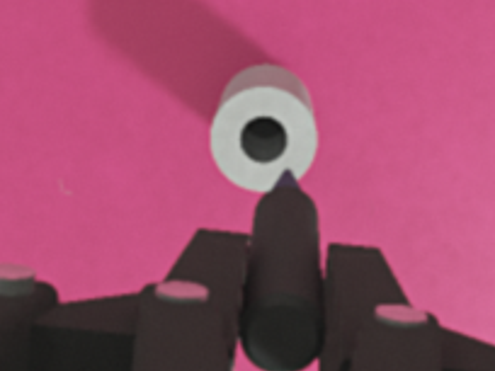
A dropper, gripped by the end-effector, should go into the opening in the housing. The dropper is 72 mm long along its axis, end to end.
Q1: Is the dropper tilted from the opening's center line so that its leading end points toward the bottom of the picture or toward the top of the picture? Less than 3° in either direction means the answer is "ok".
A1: ok

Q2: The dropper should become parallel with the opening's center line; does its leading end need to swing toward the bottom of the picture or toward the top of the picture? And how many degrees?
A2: 2° down

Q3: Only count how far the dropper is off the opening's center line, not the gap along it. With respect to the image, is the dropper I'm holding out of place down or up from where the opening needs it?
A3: down

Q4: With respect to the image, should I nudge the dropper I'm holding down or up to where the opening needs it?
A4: up

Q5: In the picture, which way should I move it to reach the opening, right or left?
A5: left

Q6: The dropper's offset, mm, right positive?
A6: 4 mm

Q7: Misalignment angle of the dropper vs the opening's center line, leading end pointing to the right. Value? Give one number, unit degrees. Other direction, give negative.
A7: 1

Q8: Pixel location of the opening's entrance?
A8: [263, 139]

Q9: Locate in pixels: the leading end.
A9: [287, 172]

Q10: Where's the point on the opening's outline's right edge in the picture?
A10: [287, 139]

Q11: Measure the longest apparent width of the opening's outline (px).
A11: 48

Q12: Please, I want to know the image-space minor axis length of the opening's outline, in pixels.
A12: 47

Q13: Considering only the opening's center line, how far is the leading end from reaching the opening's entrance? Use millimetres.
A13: Hard to tell from nearly end-on: probably 17 to 39 mm. A side view would help.

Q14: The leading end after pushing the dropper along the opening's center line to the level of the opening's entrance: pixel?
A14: [286, 149]

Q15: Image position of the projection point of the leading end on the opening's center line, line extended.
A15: [262, 161]

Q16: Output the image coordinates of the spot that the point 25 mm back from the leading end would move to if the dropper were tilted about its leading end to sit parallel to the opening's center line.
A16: [288, 209]

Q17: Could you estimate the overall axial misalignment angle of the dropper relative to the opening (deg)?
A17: 2
